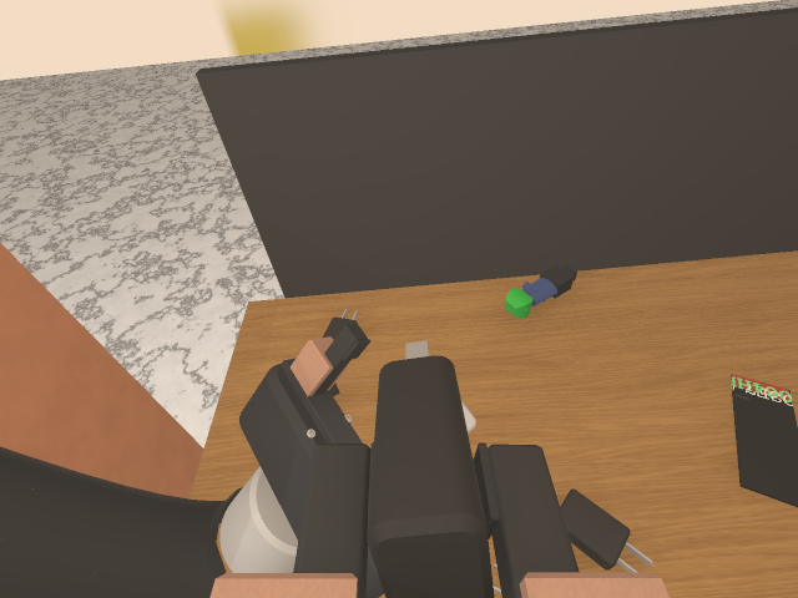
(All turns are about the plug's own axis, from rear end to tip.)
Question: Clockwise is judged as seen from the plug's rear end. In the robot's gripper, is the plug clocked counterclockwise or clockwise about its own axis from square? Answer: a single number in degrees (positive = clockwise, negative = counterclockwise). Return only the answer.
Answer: -11
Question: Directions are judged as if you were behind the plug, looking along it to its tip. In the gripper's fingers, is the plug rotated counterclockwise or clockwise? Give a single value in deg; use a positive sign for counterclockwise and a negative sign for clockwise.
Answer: 11
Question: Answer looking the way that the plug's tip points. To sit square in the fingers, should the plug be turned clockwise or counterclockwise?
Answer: Clockwise
